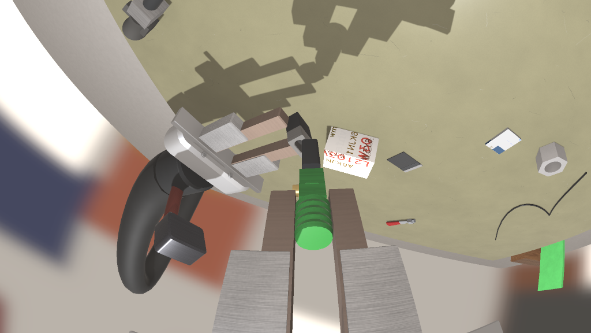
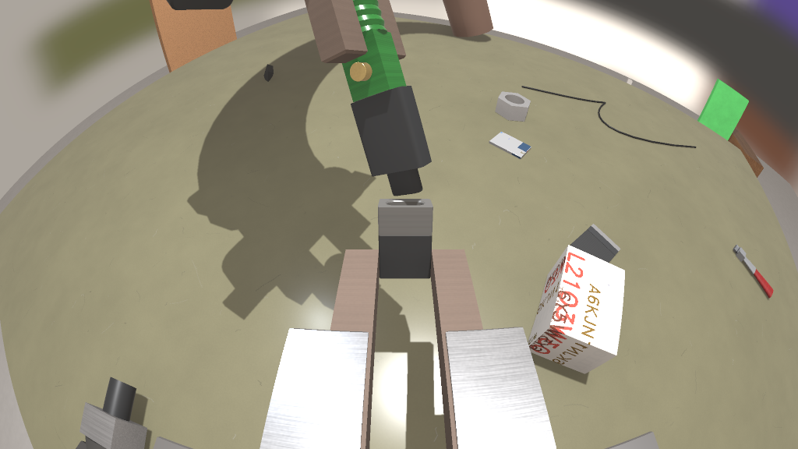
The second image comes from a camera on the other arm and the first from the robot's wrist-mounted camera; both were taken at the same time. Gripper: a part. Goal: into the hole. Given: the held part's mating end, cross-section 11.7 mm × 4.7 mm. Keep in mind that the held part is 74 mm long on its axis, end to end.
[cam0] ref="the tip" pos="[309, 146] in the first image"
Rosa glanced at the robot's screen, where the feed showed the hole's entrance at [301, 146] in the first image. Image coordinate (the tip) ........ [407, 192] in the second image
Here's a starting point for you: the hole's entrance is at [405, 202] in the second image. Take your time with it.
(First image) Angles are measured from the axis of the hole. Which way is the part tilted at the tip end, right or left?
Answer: Right
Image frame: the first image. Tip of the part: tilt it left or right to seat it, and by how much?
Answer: Left by 5°
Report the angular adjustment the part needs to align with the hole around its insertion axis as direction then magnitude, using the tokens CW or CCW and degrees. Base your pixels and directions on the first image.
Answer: CCW 29
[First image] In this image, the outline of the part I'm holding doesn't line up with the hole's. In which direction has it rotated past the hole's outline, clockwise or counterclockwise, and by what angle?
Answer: Clockwise, 29°.
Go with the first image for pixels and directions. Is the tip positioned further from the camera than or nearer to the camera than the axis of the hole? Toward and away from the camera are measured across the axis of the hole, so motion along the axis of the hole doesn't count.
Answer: nearer
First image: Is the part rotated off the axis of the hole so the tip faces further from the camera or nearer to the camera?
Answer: further
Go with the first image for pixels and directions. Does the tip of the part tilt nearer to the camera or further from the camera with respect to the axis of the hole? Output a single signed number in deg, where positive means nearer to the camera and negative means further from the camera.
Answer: -15
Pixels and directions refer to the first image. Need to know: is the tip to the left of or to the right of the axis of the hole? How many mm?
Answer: right, 5.0 mm
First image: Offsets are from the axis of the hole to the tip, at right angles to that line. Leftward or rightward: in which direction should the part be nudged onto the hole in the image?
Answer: Leftward
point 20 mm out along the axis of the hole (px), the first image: [306, 169]
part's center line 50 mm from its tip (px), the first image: [312, 199]
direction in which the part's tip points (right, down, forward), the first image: [0.02, -0.56, 0.83]
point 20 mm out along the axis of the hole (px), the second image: [405, 143]
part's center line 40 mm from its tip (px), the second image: [376, 81]
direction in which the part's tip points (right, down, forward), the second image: [0.27, 0.91, 0.31]
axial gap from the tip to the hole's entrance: 2.3 mm
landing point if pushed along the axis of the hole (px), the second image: [407, 199]
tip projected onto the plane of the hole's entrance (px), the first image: [309, 144]
